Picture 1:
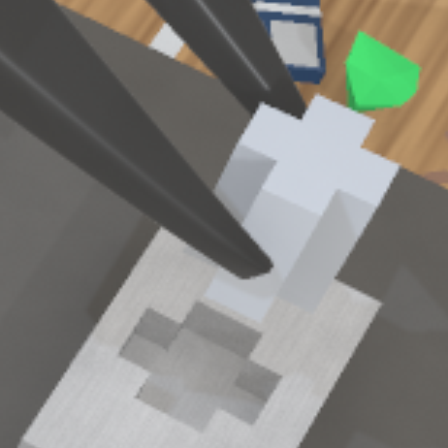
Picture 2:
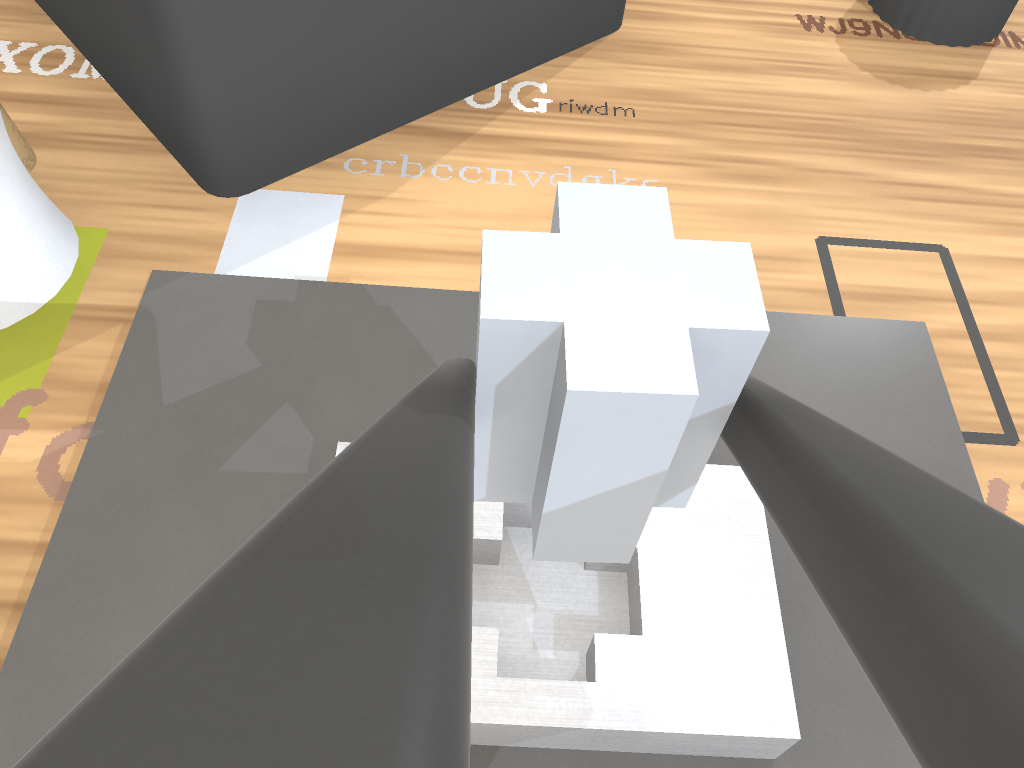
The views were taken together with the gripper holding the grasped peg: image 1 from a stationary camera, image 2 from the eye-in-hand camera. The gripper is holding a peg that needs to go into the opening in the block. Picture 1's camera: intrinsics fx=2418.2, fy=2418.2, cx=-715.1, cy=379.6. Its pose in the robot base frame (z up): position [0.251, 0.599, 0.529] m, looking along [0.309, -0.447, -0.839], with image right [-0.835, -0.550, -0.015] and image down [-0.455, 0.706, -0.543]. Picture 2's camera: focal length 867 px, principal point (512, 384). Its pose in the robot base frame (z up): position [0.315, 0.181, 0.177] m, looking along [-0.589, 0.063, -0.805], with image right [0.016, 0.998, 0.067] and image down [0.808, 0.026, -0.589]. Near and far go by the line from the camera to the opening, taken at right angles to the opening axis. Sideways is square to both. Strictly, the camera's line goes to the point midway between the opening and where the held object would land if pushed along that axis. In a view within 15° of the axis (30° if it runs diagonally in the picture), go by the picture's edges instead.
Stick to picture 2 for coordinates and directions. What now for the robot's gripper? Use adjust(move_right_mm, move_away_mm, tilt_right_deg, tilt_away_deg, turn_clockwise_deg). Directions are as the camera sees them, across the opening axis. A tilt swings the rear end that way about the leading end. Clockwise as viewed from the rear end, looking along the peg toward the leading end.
adjust(0.1, -0.5, 0, 0, 2)
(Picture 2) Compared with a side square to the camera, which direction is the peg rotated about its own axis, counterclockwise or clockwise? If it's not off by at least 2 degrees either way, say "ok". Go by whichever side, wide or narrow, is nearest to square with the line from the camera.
counterclockwise
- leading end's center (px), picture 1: (258, 262)
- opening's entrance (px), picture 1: (199, 365)
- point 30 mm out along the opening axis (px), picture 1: (237, 297)
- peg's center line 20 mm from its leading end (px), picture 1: (286, 211)
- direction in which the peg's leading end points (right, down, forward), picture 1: [0.01, 0.54, 0.84]
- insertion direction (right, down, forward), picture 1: [0.01, 0.54, 0.84]
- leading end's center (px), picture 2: (576, 464)
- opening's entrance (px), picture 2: (546, 585)
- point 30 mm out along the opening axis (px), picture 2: (564, 511)
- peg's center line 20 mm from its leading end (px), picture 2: (595, 387)
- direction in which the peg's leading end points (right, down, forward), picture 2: [-0.07, 0.59, 0.81]
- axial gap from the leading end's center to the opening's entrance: 44 mm
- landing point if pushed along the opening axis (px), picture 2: (547, 582)
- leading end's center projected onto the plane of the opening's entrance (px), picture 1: (201, 366)
